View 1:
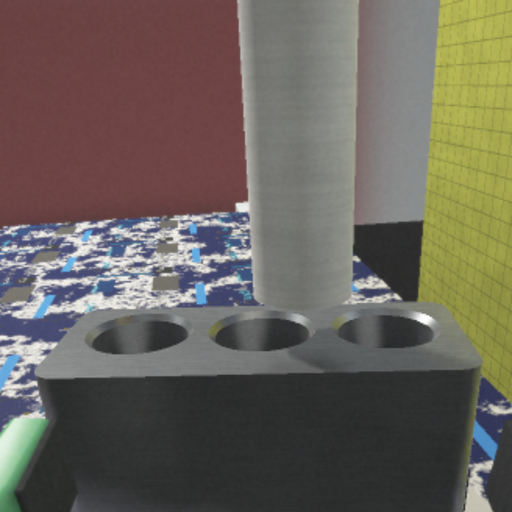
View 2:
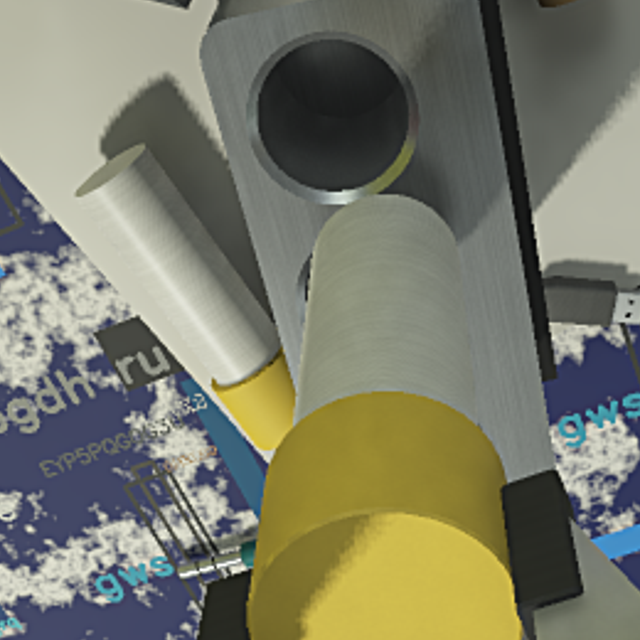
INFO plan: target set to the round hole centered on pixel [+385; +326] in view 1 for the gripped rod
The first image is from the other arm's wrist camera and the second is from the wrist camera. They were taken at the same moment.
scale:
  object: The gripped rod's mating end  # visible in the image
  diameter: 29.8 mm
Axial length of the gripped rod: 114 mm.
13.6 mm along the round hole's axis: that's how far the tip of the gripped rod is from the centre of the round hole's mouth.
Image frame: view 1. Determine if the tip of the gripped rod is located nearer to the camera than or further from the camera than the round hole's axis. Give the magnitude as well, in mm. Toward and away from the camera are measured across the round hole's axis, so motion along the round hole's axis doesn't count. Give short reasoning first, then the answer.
View 1: tip at x=302, y=293, round hole at x=385, y=326
View 2: tip at x=385, y=265, round hole at x=332, y=121
Let g be the gap along the axis, d the offset away from view 1's camera, and s the offset to the right in view 1
s ≈ -25.9 mm
In view 1 it looks 9.2 mm out along the axis: 0.93 g + 0.37 d + 0.03 s = 9.2
In view 2 it looks 13.8 mm across the axis (right is positive): -0.97 d - 0.25 s = 13.8
Solving: g = 13.7 mm, d = -7.6 mm
Answer: nearer, 7.6 mm
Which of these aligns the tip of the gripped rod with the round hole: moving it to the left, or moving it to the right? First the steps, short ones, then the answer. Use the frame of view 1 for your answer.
Tip at x=302, y=293, round hole at x=385, y=326
Gap along the axis ≈ 13.6 mm
Pushed straight in, it lands at x=303, y=334
Its miss has a component of 82.3 px to the left
Scale that way ≈ 3.17 px/mm
Offset = 82.3 / 3.17 = 26.0 mm
Answer: right
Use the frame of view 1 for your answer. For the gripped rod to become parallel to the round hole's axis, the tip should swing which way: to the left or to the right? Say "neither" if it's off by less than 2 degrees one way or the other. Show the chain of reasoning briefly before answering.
Tip at x=302, y=293
50 mm back along its center line: x=299, y=113
If it were straight, that would be at x=299, y=113
The difference has a component of 0.0 px to the right
At about 3.75 px/mm, that's 0.0 / 3.75 = 0.0 mm
Its back end leans asin(0.0 / 50) = 0° that way
Answer: neither
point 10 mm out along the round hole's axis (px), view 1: x=387, y=296
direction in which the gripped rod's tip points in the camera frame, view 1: [0.03, 0.90, 0.44]
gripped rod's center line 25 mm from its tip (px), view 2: x=385, y=320
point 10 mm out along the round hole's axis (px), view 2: x=330, y=137
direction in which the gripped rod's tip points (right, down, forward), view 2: [0.00, -0.57, 0.82]
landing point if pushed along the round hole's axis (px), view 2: x=385, y=239
